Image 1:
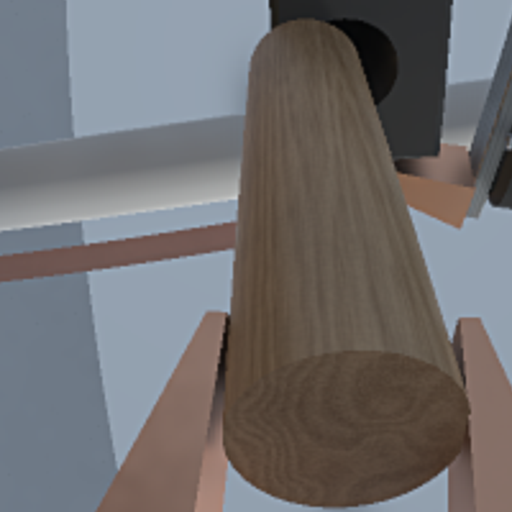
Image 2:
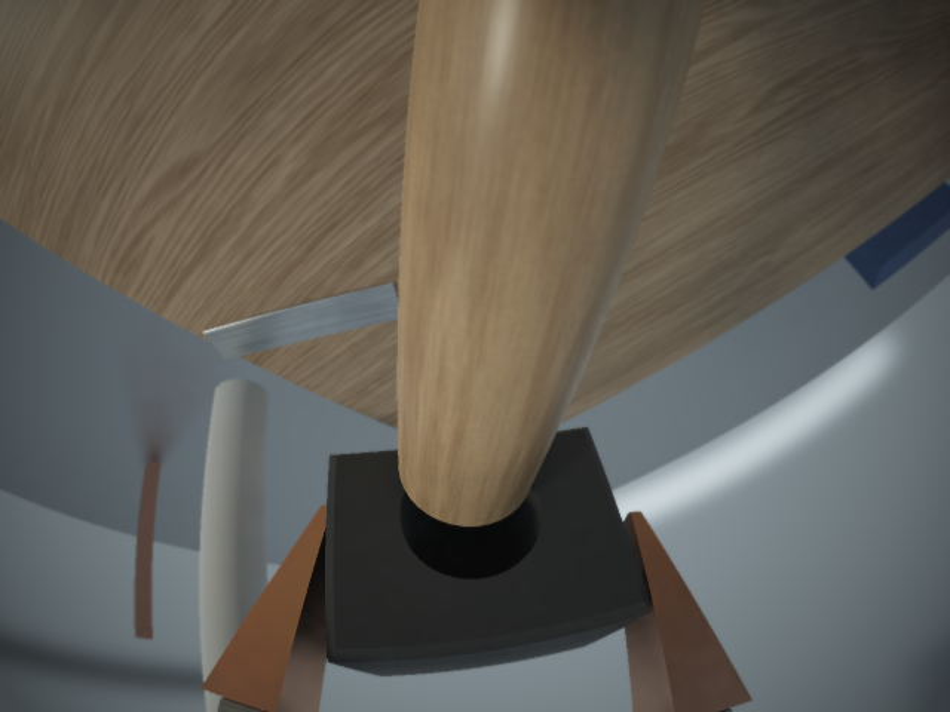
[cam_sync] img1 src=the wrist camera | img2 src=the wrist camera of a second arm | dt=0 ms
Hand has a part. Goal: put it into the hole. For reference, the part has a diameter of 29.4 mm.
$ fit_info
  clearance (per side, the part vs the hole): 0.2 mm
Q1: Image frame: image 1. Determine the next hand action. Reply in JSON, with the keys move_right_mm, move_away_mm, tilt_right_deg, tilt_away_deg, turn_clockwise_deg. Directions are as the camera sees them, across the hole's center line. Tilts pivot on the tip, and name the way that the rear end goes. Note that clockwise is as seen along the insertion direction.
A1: {"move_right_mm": 10.2, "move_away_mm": 2.0, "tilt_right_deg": 0, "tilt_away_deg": 7, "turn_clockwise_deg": 0}
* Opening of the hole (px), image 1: [343, 69]
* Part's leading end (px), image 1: [304, 72]
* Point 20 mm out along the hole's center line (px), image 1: [351, 107]
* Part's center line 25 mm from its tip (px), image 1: [309, 110]
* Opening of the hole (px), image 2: [471, 511]
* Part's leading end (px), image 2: [466, 465]
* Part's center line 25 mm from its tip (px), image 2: [483, 387]
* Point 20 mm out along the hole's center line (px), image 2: [472, 462]
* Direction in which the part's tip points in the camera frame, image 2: [-0.13, 0.73, 0.67]
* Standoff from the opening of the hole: 2 mm
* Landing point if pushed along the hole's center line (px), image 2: [466, 469]
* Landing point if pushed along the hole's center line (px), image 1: [304, 69]
